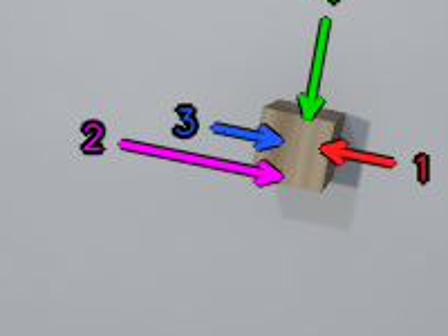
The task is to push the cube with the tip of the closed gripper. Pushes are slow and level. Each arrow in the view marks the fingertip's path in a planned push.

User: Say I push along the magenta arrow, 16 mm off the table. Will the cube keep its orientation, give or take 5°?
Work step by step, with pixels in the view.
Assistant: The push goes from (122, 144) to (277, 176).
In the view, it goes mostly right.
The center of mass is at (299, 144).
The push's line passes below the center of mass.
Pushing right, below the center of mass, turns it counterclockwise.
Answer: No.
